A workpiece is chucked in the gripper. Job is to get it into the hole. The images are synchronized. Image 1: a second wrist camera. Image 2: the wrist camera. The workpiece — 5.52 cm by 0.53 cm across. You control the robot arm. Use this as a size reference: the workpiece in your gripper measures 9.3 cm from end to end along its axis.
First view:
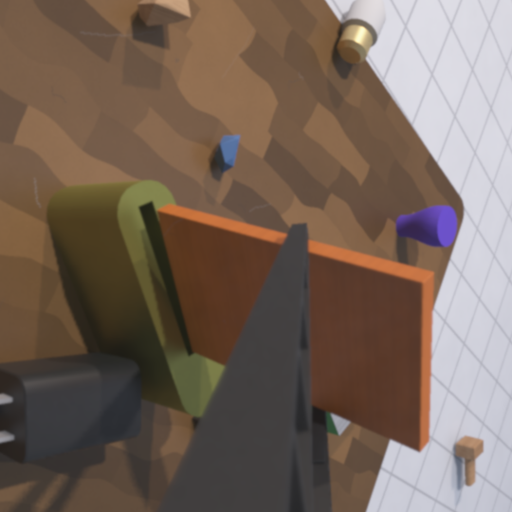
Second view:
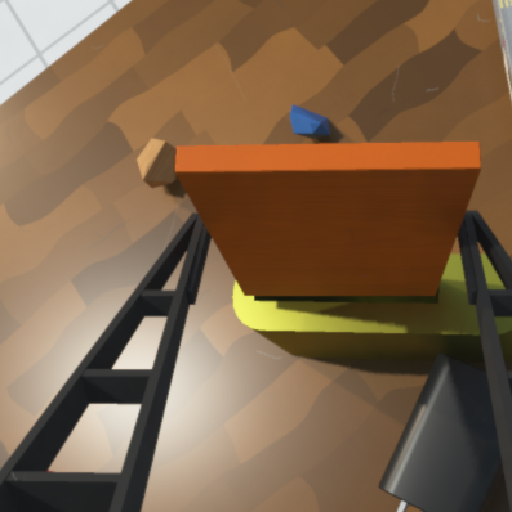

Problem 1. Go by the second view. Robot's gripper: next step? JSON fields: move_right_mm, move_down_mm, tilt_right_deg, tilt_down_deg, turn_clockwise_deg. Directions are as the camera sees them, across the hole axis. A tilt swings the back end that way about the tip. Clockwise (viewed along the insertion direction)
{"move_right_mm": 0.2, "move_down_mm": 0.2, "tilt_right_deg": -11, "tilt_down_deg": -1, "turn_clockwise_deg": 3}
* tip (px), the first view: (181, 282)
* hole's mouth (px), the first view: (171, 282)
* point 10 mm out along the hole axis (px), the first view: (189, 284)
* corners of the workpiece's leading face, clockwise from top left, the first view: (156, 210), (168, 203), (202, 344), (192, 351)
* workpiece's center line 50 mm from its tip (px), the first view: (295, 323)
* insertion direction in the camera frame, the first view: [-0.74, -0.14, 0.66]
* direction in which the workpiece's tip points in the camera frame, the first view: [-0.77, -0.31, 0.56]
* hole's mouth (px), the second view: (343, 292)
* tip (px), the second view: (339, 287)
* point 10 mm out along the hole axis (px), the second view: (336, 283)
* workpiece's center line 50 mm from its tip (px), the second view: (333, 232)
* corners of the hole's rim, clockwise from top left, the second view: (255, 282), (439, 283), (438, 303), (253, 301)
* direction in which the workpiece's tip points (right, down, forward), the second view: [0.07, 0.29, 0.95]
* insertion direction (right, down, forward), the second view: [0.26, 0.29, 0.92]
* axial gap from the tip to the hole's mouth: 5 mm
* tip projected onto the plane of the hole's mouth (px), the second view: (343, 291)
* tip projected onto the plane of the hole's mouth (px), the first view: (171, 281)

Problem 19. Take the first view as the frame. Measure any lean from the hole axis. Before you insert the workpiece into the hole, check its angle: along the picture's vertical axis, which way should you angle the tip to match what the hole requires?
Down
